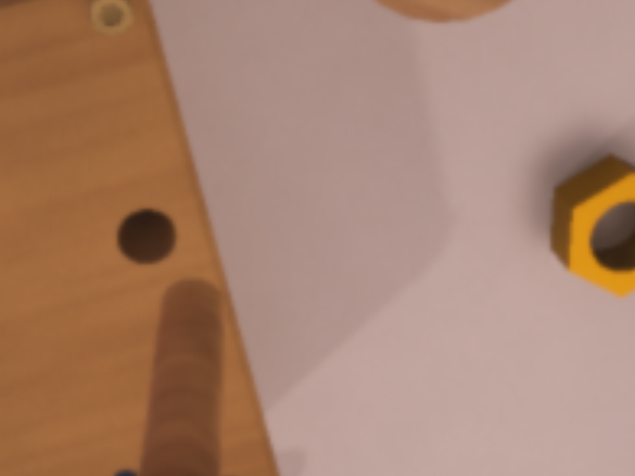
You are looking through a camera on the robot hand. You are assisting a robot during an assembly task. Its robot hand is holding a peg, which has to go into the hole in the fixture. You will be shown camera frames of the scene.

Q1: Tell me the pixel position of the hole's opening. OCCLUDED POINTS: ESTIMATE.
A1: x=146, y=236
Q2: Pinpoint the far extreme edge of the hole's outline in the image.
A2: x=152, y=263
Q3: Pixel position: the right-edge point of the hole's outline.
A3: x=176, y=230
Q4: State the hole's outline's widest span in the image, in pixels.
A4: 60 px
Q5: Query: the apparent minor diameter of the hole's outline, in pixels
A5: 55 px
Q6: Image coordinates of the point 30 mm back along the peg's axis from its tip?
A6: x=183, y=429
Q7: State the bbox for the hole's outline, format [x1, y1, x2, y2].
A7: [117, 209, 176, 264]
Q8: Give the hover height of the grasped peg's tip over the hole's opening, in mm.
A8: 29 mm
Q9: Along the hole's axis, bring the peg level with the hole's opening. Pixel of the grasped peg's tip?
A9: x=171, y=220
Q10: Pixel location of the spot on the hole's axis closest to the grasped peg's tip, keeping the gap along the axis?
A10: x=164, y=327
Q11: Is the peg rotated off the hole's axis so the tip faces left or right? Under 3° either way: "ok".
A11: Right
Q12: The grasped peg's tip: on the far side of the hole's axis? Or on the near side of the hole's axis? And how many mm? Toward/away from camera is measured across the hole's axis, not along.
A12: Near side, 2 mm
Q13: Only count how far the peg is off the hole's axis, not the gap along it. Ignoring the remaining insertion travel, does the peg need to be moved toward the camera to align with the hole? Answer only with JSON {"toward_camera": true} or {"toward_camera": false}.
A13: {"toward_camera": false}
